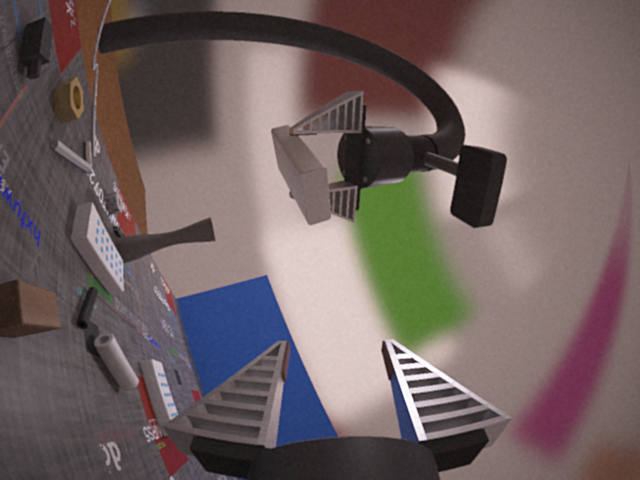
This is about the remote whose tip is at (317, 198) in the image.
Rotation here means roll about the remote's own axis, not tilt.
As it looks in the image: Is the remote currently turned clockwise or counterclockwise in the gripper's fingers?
Counterclockwise
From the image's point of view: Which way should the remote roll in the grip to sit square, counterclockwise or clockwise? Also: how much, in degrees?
Clockwise, 13°
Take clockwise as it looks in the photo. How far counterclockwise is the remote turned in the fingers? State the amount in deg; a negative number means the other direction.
+13
